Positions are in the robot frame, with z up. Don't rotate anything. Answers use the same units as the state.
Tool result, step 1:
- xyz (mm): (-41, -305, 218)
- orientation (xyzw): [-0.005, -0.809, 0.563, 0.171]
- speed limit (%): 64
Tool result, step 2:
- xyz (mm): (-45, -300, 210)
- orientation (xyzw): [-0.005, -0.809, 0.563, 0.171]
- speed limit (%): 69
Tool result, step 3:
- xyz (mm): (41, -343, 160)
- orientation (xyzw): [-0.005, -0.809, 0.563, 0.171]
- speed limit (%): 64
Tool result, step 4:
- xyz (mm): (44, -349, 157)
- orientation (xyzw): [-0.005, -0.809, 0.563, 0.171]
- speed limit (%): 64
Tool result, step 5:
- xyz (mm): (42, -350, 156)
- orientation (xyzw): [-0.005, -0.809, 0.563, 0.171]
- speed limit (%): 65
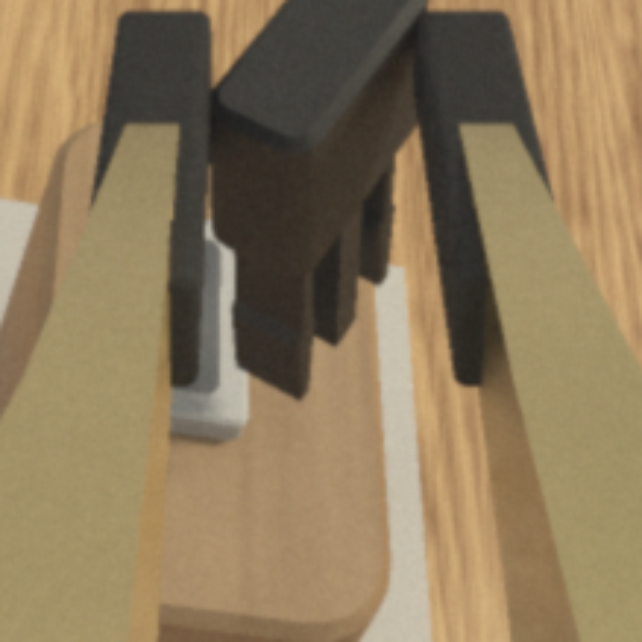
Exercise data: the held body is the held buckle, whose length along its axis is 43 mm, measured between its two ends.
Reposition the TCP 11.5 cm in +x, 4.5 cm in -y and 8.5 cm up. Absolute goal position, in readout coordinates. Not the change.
(157, -395, 241)
